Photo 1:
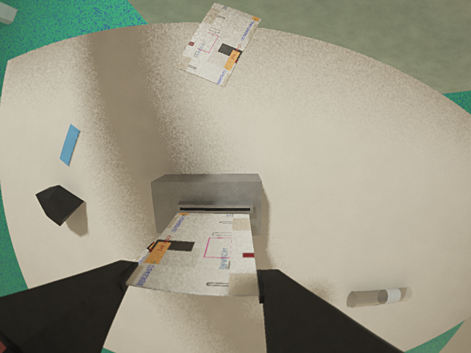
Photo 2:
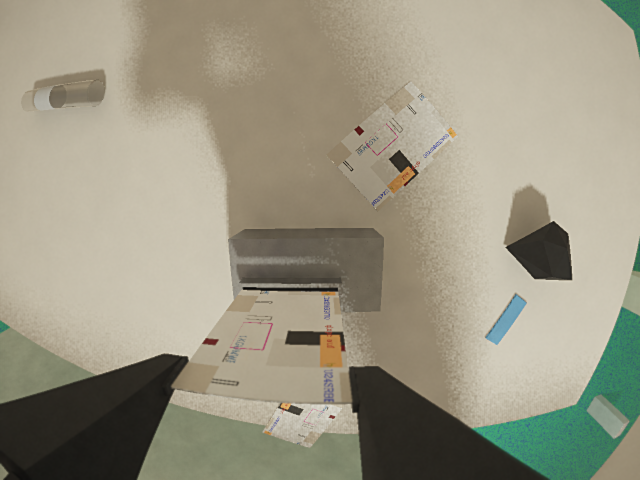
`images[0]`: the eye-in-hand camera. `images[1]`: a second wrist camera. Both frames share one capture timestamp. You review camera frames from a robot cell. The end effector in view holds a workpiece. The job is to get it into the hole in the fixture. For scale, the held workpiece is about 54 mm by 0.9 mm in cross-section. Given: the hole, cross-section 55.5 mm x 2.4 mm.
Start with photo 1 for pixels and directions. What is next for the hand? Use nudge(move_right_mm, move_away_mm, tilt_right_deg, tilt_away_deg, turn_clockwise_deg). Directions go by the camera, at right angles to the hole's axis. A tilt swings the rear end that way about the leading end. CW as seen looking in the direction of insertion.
nudge(0.1, -1.4, 0, 0, -1)
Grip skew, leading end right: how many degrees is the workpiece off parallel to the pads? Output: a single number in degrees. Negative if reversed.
0
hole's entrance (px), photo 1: (214, 209)
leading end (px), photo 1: (212, 214)
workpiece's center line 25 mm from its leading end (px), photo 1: (208, 228)
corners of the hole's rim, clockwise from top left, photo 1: (179, 207), (250, 207), (250, 210), (180, 210)
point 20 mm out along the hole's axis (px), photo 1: (211, 219)
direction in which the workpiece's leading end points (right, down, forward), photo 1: [0.01, -0.19, 0.98]
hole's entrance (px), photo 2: (289, 289)
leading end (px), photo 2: (288, 292)
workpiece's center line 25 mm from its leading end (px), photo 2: (282, 311)
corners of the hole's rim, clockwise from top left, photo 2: (242, 286), (337, 287), (337, 291), (242, 290)
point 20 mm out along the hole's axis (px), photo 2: (285, 303)
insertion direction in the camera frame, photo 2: [0.01, -0.20, 0.98]
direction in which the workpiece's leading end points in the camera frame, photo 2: [0.01, -0.19, 0.98]
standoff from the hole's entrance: 7.2 mm
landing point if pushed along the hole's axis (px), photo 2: (290, 287)
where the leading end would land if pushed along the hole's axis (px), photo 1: (213, 210)
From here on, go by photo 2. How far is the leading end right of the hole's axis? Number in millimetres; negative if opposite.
0.2
